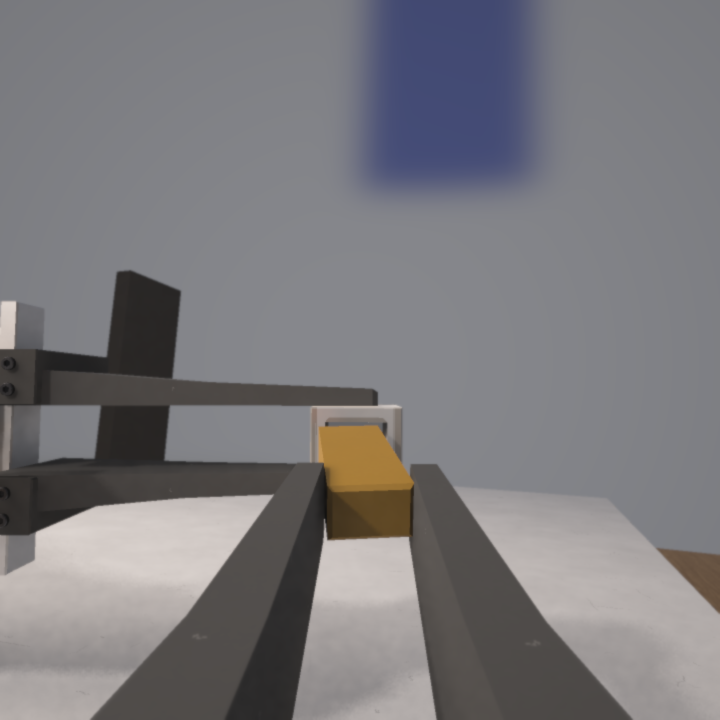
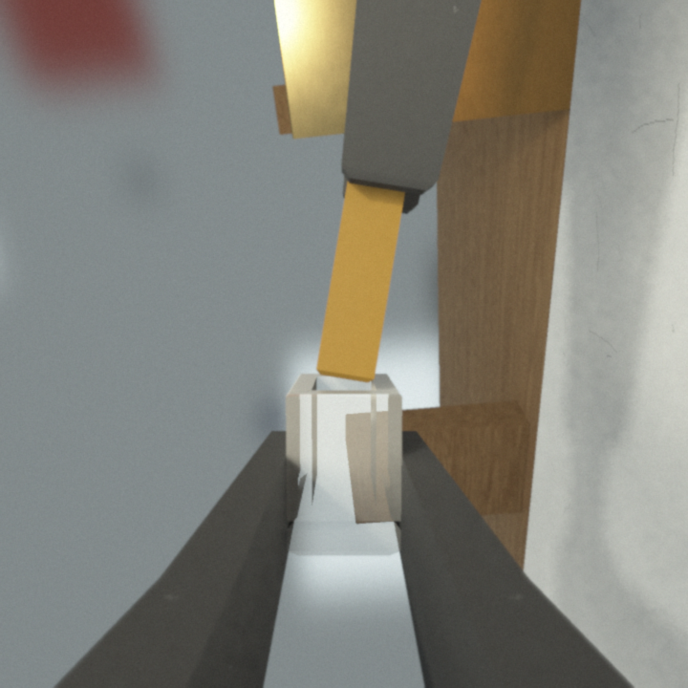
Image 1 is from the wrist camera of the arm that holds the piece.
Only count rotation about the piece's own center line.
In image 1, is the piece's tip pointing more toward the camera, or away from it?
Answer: away
